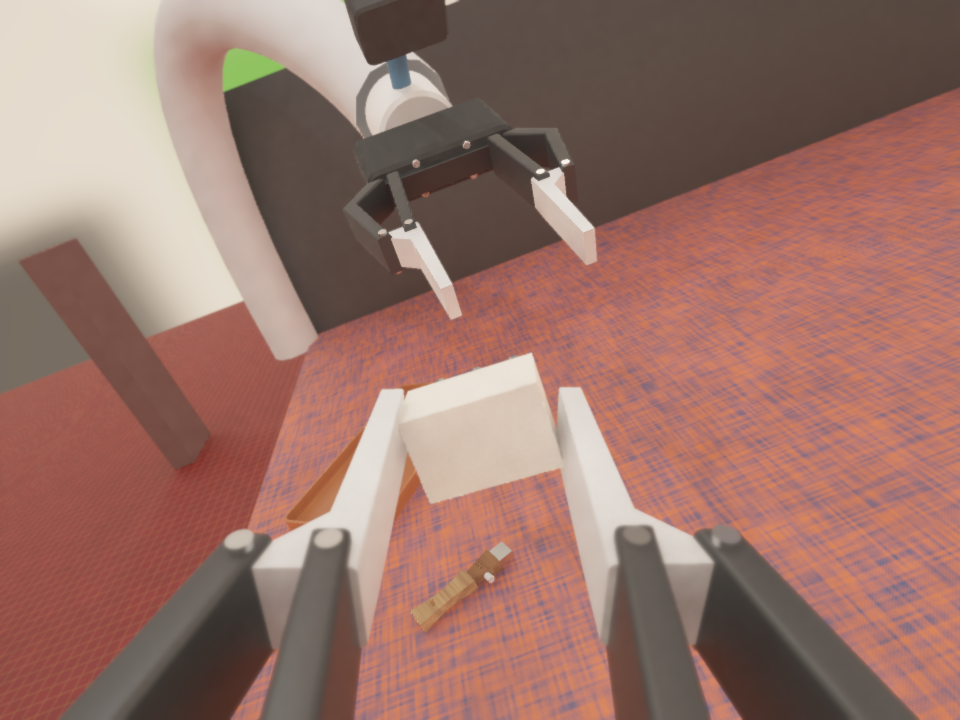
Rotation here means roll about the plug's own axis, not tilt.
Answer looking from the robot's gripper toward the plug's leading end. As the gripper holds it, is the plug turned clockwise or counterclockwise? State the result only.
counterclockwise
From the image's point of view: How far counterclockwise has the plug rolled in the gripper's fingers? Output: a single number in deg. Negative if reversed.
18.3
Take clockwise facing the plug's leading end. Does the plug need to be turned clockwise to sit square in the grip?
no
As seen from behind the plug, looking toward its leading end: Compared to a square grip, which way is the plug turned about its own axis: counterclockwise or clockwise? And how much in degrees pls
counterclockwise, 18.3 degrees
